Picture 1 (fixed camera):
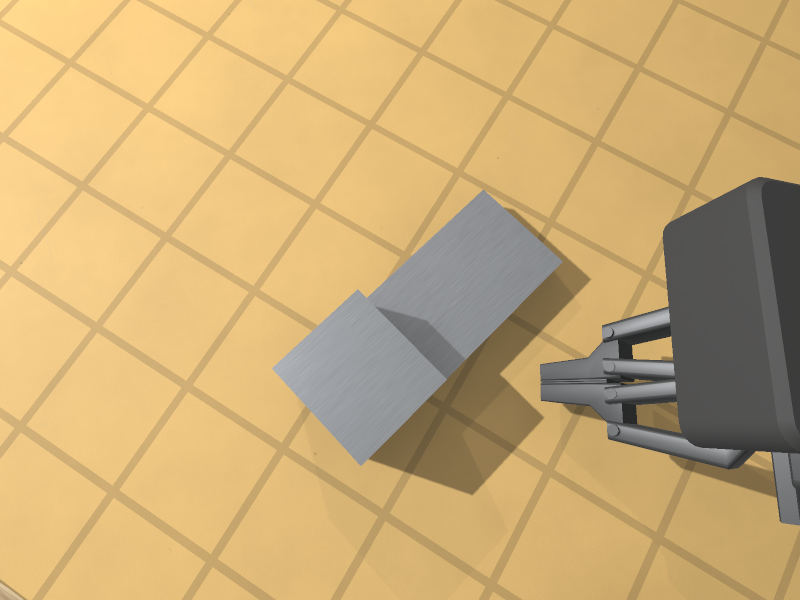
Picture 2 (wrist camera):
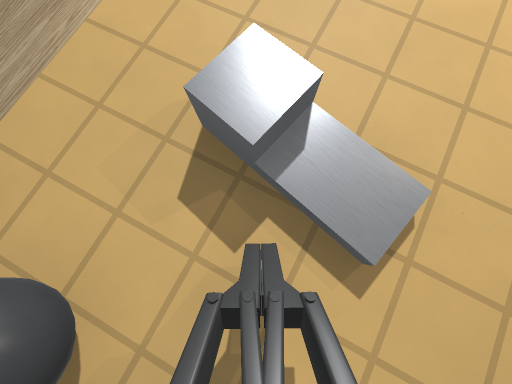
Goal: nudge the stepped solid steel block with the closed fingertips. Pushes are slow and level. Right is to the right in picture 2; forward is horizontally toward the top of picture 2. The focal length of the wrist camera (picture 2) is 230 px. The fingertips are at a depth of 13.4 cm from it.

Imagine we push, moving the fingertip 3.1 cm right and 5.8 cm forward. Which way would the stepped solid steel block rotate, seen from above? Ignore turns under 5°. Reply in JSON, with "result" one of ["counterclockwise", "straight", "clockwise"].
{"result": "counterclockwise"}

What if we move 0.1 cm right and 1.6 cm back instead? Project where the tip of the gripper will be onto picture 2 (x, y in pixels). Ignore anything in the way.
[263, 283]
